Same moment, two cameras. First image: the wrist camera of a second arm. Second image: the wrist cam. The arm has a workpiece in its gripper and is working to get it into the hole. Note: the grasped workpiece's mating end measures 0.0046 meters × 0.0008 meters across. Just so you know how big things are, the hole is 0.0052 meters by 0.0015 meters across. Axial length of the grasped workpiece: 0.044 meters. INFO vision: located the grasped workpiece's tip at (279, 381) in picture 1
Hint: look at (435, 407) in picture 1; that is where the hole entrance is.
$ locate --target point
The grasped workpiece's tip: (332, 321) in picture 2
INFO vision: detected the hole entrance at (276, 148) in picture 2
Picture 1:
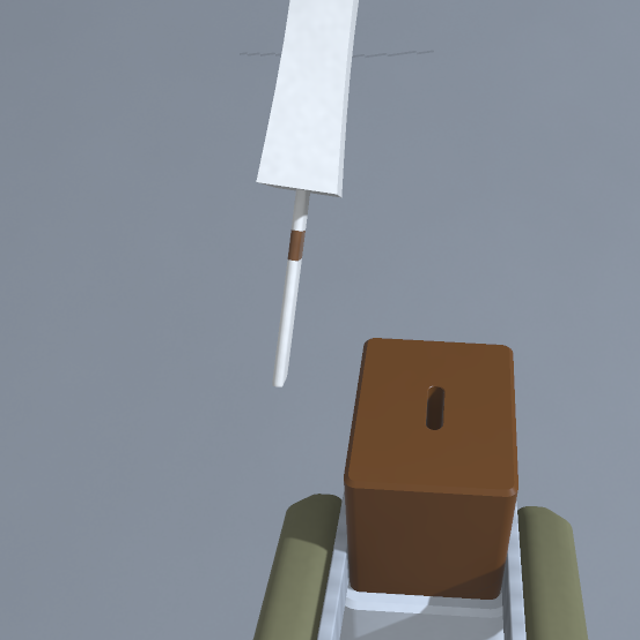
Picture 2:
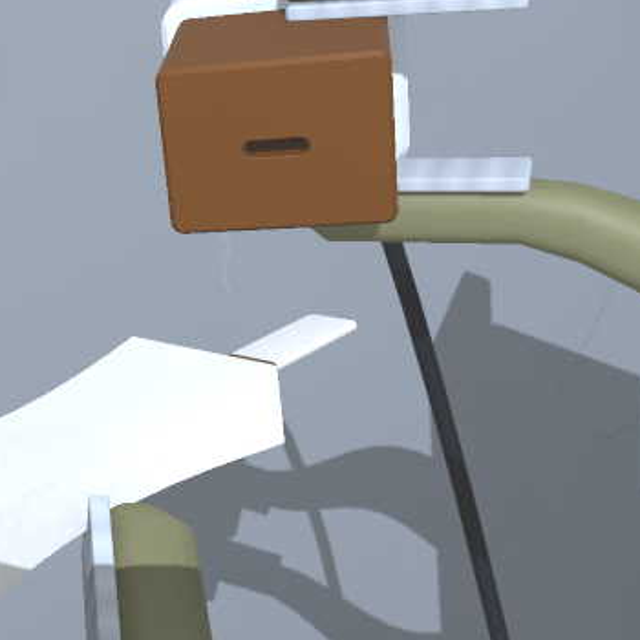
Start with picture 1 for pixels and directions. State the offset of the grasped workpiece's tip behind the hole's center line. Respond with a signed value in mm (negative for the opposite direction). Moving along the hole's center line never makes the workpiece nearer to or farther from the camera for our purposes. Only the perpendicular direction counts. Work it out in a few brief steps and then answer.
Picture 1: tip at (279, 381), hole at (435, 407)
Picture 2: tip at (332, 321), hole at (276, 148)
Let g be the gap along the axis, d the offset away from picture 1's camera, and s the offset to the right in picture 1
s ≈ -12.8 mm
In picture 1 it looks 1.4 mm out along the axis: 0.68 g + 0.73 d + 0.09 s = 1.4
In picture 2 it looks 6.1 mm across the axis (right is positive): -0.95 d - 0.32 s = 6.1
Solving: g = 6.0 mm, d = -2.1 mm
=> -2.1
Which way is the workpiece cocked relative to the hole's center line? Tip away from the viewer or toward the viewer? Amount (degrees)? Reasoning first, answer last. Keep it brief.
If it were straight, the workpiece would be seen about 45° from end-on
It's seen about 78° from end-on
Its rear end leans 78 - 45 = 33° away from the viewer, so its tip points toward the viewer
=> toward, 33°
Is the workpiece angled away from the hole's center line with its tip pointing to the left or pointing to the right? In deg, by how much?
left, 10°
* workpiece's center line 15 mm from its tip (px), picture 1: (303, 192)
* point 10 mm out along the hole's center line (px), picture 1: (439, 321)
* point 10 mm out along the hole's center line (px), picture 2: (269, 195)
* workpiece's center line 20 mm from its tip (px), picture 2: (158, 411)
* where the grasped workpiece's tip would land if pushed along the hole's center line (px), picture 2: (333, 288)
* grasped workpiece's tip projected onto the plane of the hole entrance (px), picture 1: (286, 430)
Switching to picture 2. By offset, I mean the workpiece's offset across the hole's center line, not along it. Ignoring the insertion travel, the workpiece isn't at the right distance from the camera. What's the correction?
Bring it closer to the camera.
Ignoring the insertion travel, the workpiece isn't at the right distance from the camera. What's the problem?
It's too far from the camera.
